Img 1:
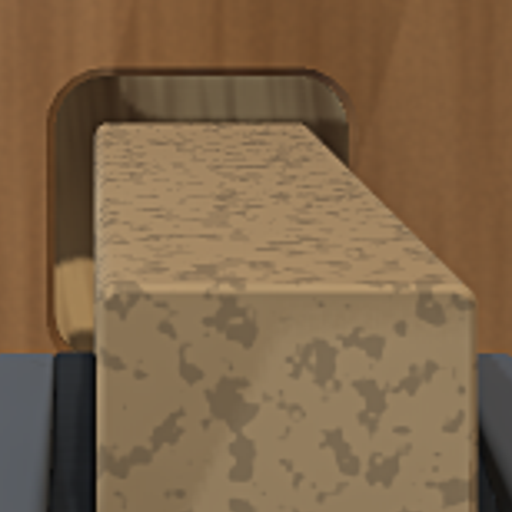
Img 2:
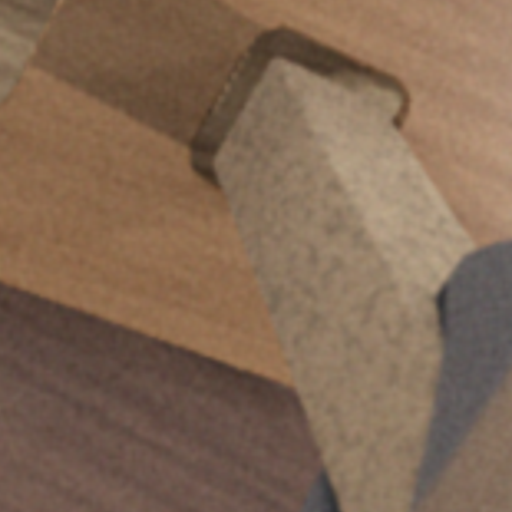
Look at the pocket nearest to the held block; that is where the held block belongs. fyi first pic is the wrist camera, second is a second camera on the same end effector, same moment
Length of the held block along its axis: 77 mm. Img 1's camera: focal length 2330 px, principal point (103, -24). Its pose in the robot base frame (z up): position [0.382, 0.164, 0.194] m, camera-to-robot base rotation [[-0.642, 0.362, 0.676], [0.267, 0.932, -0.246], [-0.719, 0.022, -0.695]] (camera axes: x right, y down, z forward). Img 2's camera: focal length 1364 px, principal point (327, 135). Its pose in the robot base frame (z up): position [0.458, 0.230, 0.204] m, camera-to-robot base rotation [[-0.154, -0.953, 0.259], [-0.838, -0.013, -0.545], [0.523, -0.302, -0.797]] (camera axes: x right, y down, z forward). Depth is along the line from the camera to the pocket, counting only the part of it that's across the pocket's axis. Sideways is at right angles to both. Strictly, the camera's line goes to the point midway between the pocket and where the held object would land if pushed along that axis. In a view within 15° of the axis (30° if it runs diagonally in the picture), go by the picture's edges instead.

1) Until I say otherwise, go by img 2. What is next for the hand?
It's lined up and straight, so guide it straight in.
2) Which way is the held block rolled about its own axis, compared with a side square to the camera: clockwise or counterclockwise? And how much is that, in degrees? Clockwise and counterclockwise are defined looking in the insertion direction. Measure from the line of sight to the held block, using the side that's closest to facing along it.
35° counterclockwise
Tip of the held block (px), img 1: (202, 230)
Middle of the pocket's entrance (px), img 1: (202, 222)
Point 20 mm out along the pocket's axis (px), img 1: (214, 262)
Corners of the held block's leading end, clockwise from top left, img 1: (95, 123), (310, 123), (309, 336), (95, 336)
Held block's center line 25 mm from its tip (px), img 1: (220, 282)
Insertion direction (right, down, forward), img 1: [0.00, -0.03, 1.00]
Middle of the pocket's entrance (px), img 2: (298, 132)
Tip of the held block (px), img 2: (297, 134)
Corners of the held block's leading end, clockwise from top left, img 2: (274, 53), (384, 105), (319, 210), (209, 164)
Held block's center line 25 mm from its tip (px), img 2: (348, 232)
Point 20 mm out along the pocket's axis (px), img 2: (337, 206)
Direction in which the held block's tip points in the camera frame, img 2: [-0.24, -0.43, 0.87]
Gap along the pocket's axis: 1.1 mm
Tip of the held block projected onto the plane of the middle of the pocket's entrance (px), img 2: (295, 131)
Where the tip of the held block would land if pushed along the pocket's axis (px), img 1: (202, 227)
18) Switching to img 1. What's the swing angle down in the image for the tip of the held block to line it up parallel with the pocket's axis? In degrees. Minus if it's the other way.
0
